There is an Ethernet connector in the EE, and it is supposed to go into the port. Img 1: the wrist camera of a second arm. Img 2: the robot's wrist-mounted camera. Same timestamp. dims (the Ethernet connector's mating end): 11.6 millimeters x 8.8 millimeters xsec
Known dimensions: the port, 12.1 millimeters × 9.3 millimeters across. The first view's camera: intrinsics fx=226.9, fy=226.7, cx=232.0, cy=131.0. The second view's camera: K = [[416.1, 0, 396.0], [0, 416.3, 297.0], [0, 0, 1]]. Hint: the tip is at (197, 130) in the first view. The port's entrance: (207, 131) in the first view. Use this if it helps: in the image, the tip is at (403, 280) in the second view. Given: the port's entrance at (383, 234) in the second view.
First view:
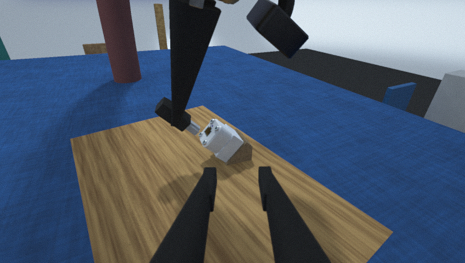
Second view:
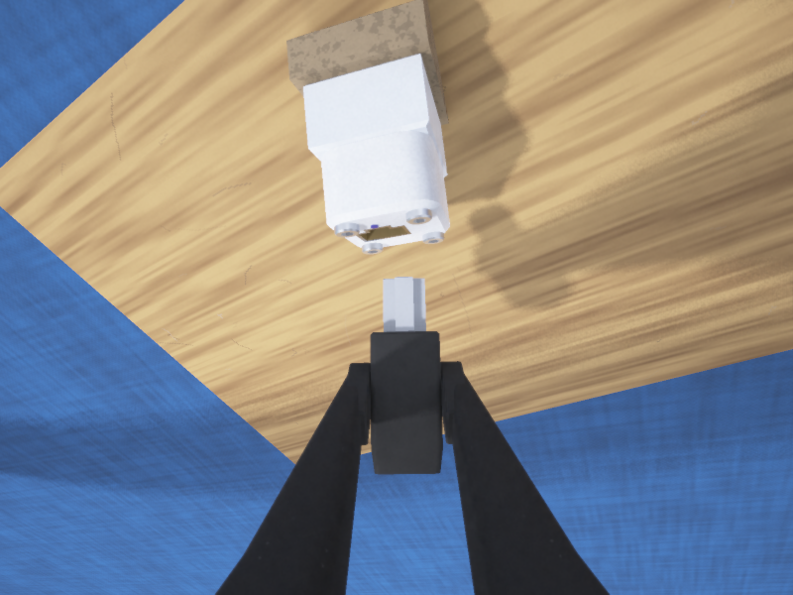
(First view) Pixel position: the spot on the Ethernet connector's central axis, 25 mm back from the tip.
(179, 118)
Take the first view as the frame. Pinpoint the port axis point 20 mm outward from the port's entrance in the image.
(194, 123)
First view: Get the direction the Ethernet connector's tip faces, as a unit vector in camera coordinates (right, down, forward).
[0.68, 0.54, 0.50]
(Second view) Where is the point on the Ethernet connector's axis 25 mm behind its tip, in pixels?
(405, 369)
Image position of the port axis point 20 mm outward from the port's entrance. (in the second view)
(391, 305)
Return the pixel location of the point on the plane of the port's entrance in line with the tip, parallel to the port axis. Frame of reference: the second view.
(398, 237)
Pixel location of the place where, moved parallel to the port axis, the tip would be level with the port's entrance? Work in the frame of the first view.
(205, 136)
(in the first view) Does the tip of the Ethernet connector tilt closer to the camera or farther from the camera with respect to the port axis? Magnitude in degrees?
4° closer
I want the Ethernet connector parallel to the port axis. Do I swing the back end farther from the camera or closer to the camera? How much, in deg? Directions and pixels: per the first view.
4° closer
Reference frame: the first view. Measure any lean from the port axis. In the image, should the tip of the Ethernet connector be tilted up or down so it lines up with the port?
up
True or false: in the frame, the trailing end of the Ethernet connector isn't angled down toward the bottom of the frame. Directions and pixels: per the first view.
True
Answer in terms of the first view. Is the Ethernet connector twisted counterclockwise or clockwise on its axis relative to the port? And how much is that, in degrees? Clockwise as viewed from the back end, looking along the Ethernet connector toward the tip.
13° clockwise
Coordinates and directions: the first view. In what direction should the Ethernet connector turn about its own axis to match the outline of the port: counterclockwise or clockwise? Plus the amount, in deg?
13° counterclockwise
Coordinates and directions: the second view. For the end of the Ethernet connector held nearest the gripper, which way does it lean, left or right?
left
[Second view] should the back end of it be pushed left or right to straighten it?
right
